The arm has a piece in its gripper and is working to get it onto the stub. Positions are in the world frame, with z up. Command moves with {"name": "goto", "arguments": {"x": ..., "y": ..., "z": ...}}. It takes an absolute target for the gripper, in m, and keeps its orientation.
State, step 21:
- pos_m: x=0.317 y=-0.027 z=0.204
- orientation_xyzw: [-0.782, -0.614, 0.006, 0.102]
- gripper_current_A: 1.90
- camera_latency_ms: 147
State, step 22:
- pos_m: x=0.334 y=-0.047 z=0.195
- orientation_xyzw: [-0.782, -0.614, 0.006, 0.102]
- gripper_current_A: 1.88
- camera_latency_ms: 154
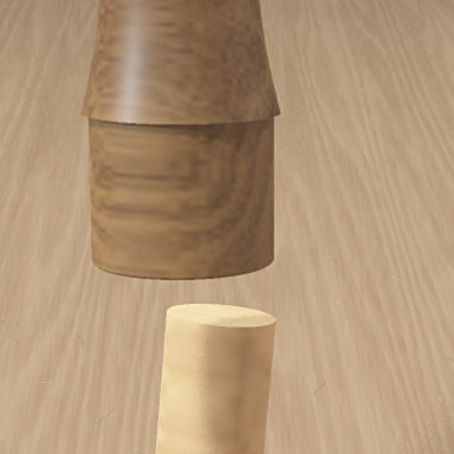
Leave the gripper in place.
{"name": "goto", "arguments": {"x": 0.334, "y": -0.047, "z": 0.195}}
